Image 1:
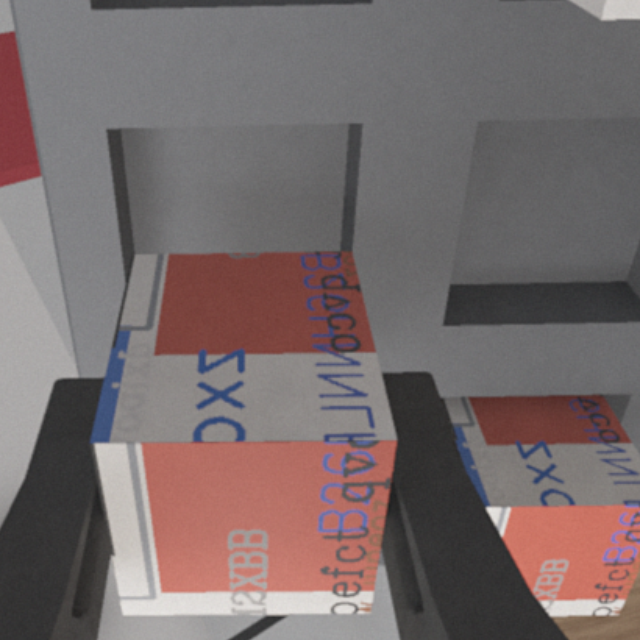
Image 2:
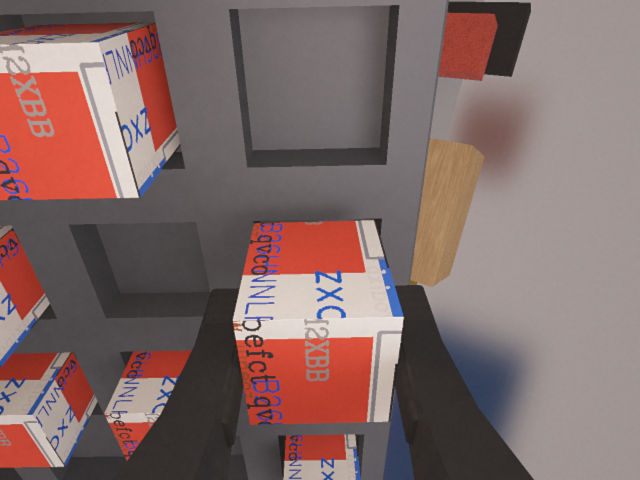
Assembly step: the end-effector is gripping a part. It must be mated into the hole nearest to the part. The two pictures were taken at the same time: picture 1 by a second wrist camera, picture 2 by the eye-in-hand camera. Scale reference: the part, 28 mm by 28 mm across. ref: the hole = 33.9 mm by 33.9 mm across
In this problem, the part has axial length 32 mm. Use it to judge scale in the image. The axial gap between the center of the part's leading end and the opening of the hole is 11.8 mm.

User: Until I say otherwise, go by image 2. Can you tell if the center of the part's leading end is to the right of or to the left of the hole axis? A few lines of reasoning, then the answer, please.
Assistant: Leading end at (315, 270), hole at (318, 270)
Gap along the axis ≈ 11.8 mm
Pushed straight in, it lands at (315, 243)
Its miss has a component of 2.3 px to the left
Scale that way ≈ 3.58 px/mm
Offset = 2.3 / 3.58 = 0.6 mm
=> left
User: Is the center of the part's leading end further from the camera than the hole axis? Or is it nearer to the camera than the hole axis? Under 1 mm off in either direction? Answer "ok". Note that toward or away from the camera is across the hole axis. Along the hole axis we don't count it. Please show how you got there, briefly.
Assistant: Image 2: leading end at (315, 270), hole at (318, 270)
Image 1: leading end at (243, 338), hole at (236, 237)
Let g be the gap along the axis, d the offset away from image 2's camera, and s the offset to the right in image 2
s ≈ -0.7 mm
In image 2 it looks -0.1 mm out along the axis: 0.61 g + 0.79 d = -0.1
In image 1 it looks 13.9 mm out along the axis: 0.5 g - 0.86 d + 0.01 s = 13.9
Solving: g = 11.9 mm, d = -9.3 mm
=> nearer
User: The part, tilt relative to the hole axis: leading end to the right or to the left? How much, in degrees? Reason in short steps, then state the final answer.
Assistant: Leading end at (315, 270)
30 mm back along its center line: (318, 367)
If it were straight, that would be at (317, 369)
The difference has a component of 1.4 px to the right
At about 5.36 px/mm, that's 1.4 / 5.36 = 0.3 mm
Its rear end leans asin(0.3 / 30) = 1° that way, so its leading end points to the left
=> 1° left
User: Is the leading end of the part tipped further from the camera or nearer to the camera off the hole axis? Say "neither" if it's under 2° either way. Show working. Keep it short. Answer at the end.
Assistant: If it were straight, the part would be seen about 38° from end-on
It's seen about 37° from end-on
Its rear end leans 38 - 37 = 1° nearer to the camera, so its leading end points further from the camera
=> neither
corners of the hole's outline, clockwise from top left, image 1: (106, 128), (362, 123), (346, 327), (131, 332)
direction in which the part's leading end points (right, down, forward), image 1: [0.01, -0.57, 0.82]
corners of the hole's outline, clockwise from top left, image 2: (253, 220), (382, 218), (374, 313), (264, 315)
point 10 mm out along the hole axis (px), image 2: (318, 294)
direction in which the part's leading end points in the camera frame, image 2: [-0.01, -0.52, 0.85]
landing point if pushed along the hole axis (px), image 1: (242, 289)
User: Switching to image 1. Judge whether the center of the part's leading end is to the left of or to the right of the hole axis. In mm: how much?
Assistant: 0.7 mm right
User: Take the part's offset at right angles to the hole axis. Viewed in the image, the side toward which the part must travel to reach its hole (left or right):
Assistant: Left
